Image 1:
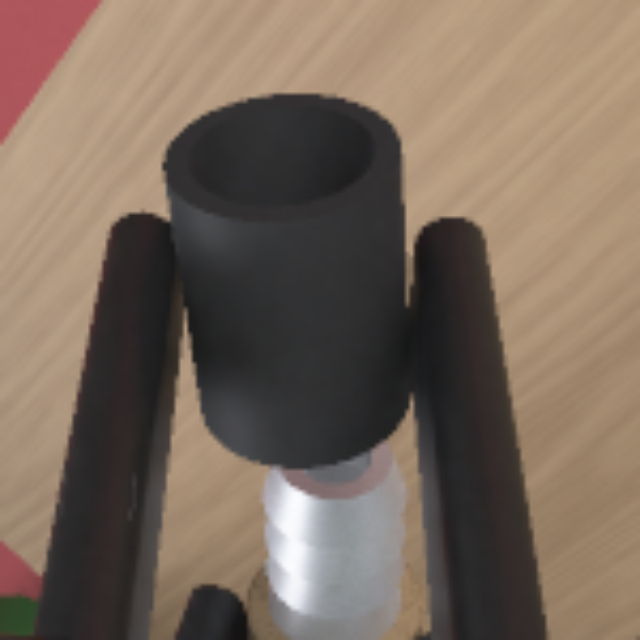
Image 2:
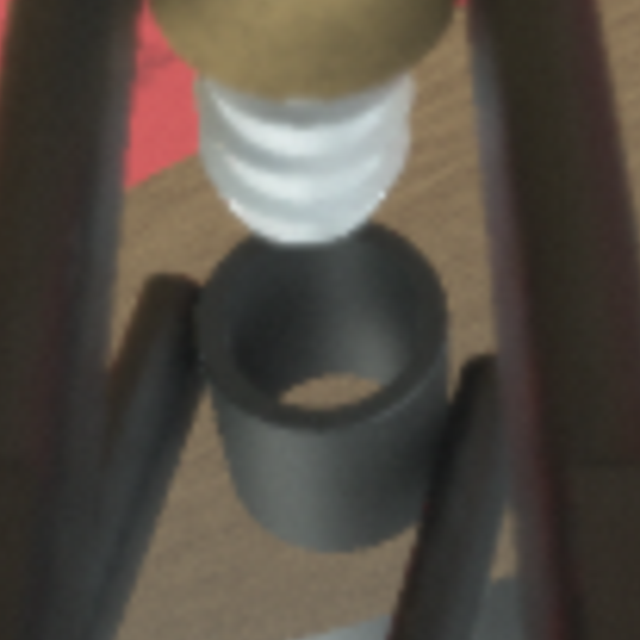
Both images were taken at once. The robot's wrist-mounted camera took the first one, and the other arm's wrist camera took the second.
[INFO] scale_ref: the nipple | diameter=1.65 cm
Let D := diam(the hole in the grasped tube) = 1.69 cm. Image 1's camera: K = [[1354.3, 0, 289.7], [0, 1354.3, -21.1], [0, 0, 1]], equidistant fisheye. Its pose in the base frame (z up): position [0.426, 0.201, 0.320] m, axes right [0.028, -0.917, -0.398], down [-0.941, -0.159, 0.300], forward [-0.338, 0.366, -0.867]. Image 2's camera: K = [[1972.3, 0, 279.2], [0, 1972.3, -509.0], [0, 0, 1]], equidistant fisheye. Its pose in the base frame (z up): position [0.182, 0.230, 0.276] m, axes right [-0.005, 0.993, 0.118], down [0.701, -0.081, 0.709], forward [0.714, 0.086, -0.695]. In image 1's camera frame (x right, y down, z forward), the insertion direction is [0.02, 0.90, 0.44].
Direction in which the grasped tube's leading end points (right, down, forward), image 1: [0.08, 0.90, 0.42]
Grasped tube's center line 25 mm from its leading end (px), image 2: (336, 433)
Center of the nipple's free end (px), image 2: (303, 175)
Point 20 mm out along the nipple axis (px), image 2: (303, 291)
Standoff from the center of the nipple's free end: 14.5 mm
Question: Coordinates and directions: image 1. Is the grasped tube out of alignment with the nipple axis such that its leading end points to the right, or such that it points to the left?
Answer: Right
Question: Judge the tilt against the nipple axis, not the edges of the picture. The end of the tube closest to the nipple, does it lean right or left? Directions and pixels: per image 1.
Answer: It leans right.
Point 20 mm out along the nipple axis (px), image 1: (334, 324)
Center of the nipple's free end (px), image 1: (334, 457)
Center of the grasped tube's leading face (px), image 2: (321, 318)
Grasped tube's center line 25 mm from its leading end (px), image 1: (285, 195)
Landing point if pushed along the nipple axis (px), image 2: (322, 234)
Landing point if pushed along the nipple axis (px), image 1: (307, 490)
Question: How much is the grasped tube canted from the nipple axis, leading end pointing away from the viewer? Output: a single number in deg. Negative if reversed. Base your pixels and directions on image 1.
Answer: -2
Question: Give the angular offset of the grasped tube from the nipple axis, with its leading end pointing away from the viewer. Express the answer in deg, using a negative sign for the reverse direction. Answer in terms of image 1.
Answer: -2
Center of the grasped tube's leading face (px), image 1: (305, 396)
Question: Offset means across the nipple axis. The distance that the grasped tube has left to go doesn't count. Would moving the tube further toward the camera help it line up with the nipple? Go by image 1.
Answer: No
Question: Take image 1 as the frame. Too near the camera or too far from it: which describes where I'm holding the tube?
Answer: Too near the camera.
